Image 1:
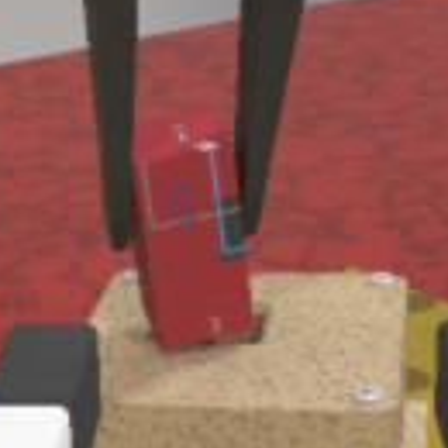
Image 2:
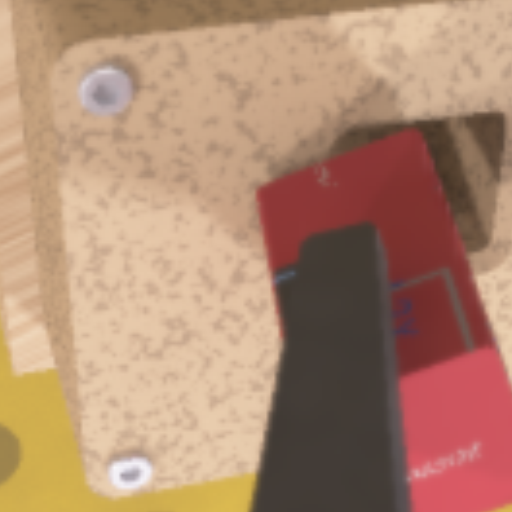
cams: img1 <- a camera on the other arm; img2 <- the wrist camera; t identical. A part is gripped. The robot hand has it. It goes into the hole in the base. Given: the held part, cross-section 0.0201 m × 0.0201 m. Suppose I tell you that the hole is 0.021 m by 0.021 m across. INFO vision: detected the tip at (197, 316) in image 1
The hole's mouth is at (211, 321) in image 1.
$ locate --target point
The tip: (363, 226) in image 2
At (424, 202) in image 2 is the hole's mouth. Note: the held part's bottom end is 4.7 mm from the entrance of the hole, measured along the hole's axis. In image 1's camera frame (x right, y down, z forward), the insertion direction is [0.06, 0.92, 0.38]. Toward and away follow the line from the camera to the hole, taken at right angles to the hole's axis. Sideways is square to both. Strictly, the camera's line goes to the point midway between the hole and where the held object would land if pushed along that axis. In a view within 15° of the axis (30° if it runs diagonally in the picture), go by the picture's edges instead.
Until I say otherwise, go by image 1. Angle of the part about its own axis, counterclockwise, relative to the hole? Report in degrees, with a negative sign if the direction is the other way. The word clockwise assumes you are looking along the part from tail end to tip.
+21.2

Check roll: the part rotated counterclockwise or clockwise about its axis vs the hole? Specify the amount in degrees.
counterclockwise, 21.2 deg

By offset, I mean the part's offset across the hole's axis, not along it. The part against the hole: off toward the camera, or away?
toward the camera

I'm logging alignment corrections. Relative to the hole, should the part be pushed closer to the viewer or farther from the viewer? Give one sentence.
It should be pushed farther from the viewer.

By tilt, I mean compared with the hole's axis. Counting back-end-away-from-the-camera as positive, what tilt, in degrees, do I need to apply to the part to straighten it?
9.3 degrees

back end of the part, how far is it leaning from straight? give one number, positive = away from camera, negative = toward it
-9.3°
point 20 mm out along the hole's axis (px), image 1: (208, 233)
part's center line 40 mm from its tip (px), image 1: (172, 142)
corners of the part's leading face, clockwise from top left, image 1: (141, 305), (232, 284), (257, 329), (161, 351)
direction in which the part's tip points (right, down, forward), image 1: [0.16, 0.84, 0.51]
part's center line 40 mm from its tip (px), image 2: (422, 445)
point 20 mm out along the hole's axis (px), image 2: (484, 302)
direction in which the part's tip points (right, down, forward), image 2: [-0.15, -0.61, 0.78]
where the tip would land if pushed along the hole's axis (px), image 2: (351, 203)
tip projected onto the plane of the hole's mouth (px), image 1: (198, 337)

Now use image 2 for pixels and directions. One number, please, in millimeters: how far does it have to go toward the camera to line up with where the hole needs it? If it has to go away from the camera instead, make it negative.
-5.6 mm

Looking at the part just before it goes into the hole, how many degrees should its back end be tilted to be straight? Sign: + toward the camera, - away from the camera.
-7.9°

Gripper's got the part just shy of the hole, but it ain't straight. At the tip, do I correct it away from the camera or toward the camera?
Toward
